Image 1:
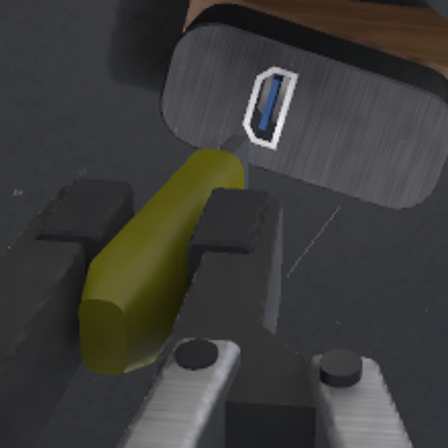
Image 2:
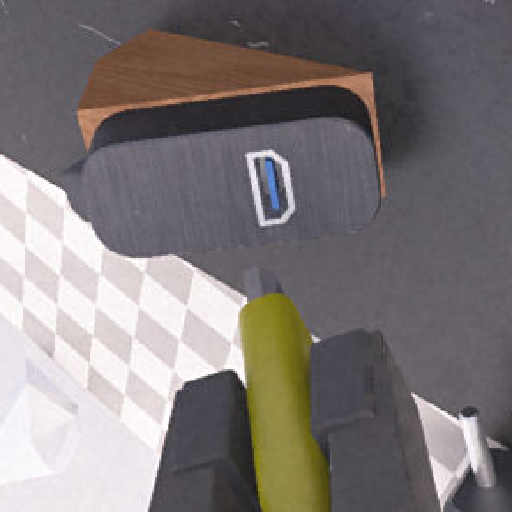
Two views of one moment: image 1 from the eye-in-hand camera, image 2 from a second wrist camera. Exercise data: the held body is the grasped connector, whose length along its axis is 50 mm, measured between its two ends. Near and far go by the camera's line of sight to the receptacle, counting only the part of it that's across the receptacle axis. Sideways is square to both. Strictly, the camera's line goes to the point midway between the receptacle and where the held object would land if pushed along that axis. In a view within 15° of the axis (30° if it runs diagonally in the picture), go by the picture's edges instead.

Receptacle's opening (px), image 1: (268, 106)
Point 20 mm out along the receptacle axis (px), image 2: (271, 251)

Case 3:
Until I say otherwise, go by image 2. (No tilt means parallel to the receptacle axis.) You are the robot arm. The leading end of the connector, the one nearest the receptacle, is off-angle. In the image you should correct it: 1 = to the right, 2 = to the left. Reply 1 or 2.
1

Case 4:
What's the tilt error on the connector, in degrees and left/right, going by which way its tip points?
7° left
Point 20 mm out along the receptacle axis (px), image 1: (247, 148)

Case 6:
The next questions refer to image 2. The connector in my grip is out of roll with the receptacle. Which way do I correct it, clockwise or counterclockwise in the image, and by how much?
Clockwise, by 15°.

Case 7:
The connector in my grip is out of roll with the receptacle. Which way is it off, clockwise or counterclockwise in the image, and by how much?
Counterclockwise, by 15°.
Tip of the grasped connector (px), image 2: (271, 296)
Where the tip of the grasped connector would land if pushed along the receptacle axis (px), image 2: (272, 191)
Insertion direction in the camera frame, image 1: [0.05, -0.37, 0.93]
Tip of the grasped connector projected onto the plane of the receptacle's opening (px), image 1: (269, 103)

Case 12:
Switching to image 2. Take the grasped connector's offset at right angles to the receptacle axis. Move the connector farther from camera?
No

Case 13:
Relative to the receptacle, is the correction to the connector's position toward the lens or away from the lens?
Toward the lens
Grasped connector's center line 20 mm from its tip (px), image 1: (192, 226)
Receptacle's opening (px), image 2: (272, 187)

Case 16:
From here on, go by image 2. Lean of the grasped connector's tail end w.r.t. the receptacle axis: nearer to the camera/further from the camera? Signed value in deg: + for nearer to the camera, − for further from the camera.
1
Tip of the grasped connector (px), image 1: (236, 172)
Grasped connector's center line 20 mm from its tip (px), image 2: (286, 382)

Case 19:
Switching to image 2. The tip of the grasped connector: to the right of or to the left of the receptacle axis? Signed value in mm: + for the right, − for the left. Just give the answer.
0.1
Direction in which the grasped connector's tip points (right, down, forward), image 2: [-0.10, -0.39, 0.91]

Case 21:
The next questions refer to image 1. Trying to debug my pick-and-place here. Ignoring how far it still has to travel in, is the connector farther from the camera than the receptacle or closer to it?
Closer

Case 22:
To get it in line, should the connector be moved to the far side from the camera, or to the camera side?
To the far side from the camera, 0.8 mm.
